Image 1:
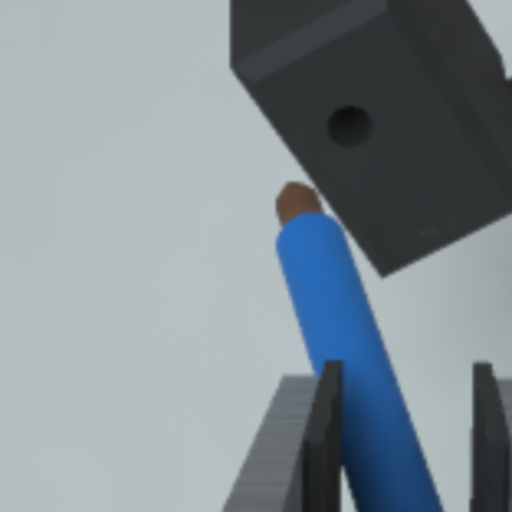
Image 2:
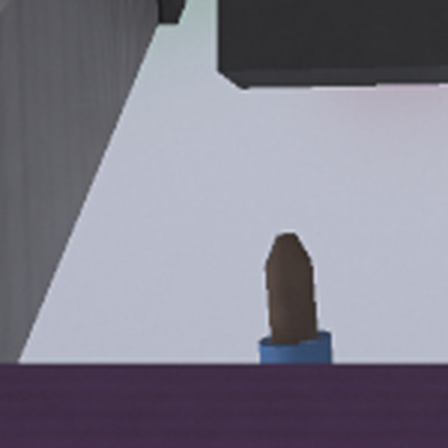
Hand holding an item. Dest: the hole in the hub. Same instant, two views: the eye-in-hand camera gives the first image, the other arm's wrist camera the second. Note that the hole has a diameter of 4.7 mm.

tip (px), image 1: [292, 188]
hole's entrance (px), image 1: [350, 126]
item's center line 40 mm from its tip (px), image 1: [388, 478]
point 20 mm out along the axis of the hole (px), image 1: [360, 244]
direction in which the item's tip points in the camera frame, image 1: [-0.22, -0.61, 0.76]
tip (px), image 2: [286, 234]
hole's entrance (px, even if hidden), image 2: [352, 62]
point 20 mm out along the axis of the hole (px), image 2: [355, 299]
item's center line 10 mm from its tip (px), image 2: [296, 355]
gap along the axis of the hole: 15.4 mm
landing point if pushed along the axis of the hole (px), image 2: [284, 55]
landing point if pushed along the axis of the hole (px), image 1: [288, 100]

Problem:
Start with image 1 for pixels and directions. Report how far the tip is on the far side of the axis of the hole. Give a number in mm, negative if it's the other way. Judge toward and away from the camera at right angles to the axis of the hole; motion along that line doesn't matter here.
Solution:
-3.5

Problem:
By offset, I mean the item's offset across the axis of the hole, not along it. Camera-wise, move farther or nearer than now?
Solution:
Farther

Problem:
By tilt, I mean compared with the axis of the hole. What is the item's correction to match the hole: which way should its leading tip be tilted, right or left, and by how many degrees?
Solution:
Right, 9 degrees

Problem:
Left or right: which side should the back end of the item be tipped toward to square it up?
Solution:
Left

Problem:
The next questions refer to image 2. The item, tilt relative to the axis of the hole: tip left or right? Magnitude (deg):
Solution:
left, 4°

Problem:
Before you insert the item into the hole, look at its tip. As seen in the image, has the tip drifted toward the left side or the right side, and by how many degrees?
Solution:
The left side, 4 degrees
